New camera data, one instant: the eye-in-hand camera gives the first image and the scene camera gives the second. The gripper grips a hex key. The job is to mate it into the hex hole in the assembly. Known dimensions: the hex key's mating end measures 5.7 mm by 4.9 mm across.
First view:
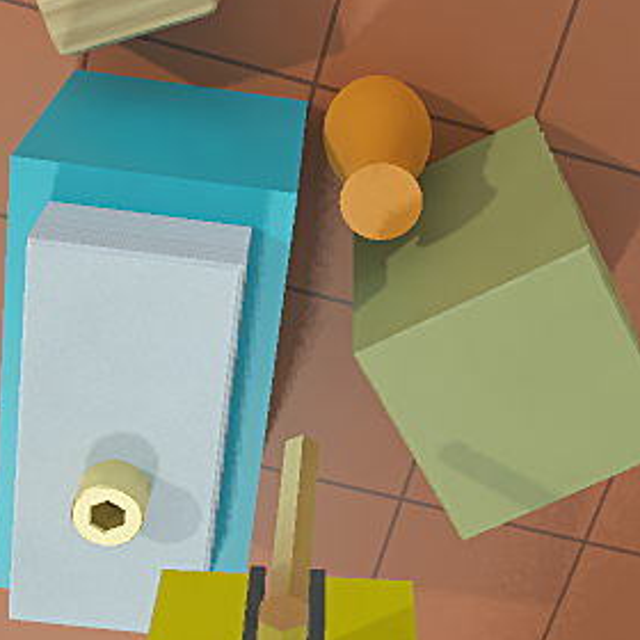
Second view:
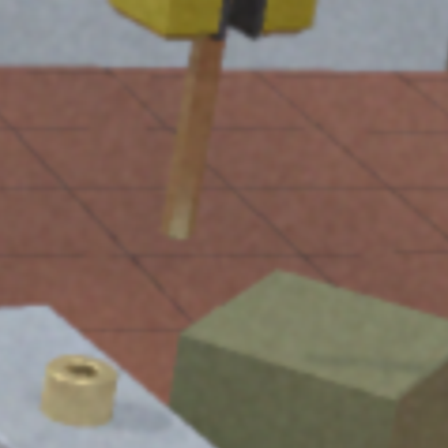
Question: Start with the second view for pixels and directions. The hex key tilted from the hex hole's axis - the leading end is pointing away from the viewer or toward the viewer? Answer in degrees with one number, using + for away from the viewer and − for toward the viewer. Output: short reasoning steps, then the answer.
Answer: If it were straight, the hex key would be seen about 70° from end-on
It's seen about 68° from end-on
Its tail end leans 70 - 68 = 2° toward the viewer, so its leading end points away from the viewer
=> 2
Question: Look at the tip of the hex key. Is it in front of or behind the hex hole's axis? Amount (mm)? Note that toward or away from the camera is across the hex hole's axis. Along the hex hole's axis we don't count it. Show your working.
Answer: The second view: leading end at (176,234), hex hole at (82,368)
The first view: leading end at (302,449), hex hole at (106,517)
Let g be the gap along the axis, d the offset away from the second view's camera, and s the offset to the right in the second view
s ≈ 12.2 mm
In the second view it looks 24.9 mm out along the axis: 0.92 g + 0.38 d = 24.9
In the first view it looks -16.3 mm out along the axis: 0.6 g - 0.75 d + 0.29 s = -16.3
Solving: g = 12.1 mm, d = 36.2 mm
=> 36.2 mm behind
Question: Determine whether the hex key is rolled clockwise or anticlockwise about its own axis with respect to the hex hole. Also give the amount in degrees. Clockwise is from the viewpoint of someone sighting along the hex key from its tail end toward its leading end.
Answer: 4° anticlockwise
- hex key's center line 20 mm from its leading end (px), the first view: (294,535)
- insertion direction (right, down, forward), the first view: [-0.03, -0.38, 0.92]
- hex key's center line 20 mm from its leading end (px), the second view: (194,125)
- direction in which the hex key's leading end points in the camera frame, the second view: [-0.14, 0.90, 0.42]
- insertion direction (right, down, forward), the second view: [-0.13, 0.91, 0.38]
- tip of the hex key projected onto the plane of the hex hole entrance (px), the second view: (167,299)
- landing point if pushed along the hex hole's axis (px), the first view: (304,407)
